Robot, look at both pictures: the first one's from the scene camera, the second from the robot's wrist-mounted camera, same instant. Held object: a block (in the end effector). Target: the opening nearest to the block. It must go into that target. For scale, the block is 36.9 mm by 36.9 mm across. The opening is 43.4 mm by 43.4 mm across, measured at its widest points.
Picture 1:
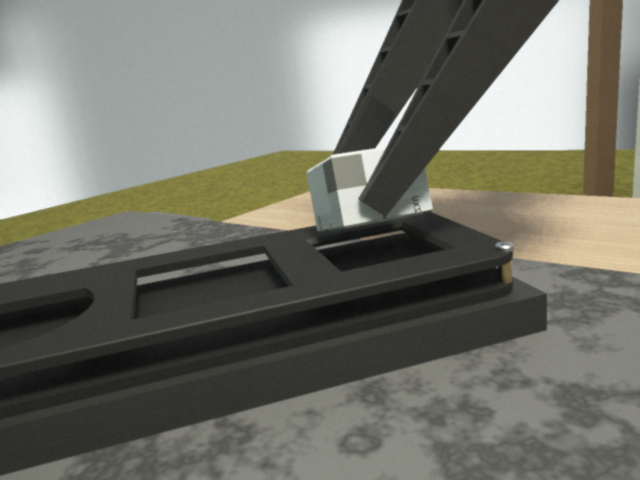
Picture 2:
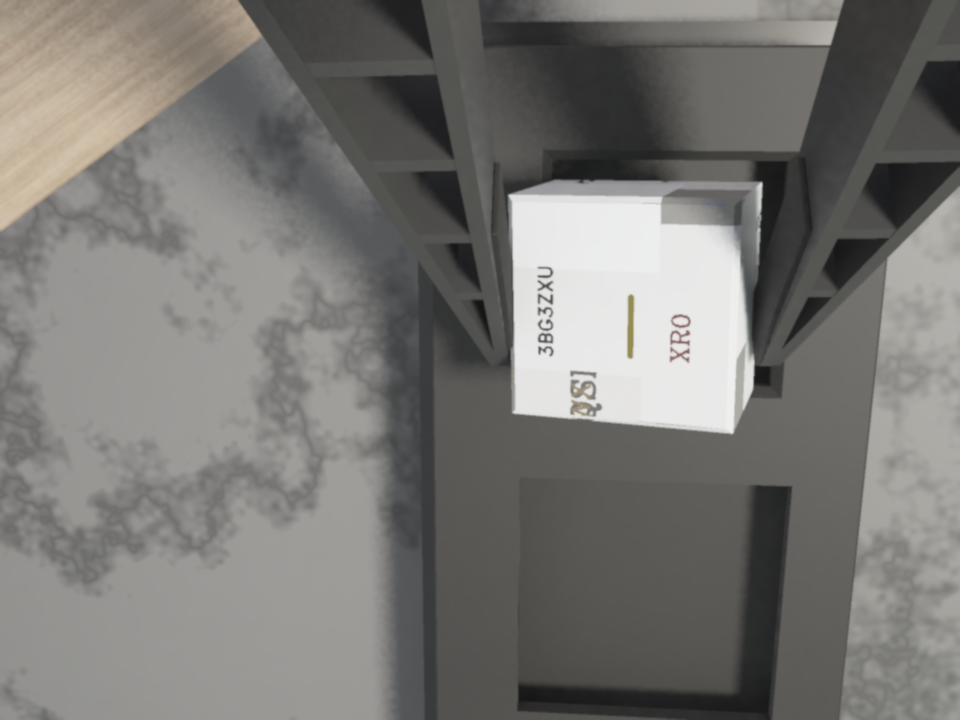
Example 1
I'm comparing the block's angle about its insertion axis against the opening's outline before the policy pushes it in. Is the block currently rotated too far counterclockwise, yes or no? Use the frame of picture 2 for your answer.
Yes.
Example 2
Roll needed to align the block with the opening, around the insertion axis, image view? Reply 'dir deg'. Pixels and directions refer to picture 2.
cw 2
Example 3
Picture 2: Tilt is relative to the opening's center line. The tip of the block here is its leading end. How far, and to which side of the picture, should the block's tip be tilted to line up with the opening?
16° to the left
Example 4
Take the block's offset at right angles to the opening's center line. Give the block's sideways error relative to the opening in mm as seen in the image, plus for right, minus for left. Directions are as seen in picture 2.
-2.6 mm
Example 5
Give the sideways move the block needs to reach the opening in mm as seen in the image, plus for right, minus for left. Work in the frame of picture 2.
+2.6 mm
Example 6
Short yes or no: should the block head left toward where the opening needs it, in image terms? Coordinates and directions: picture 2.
No
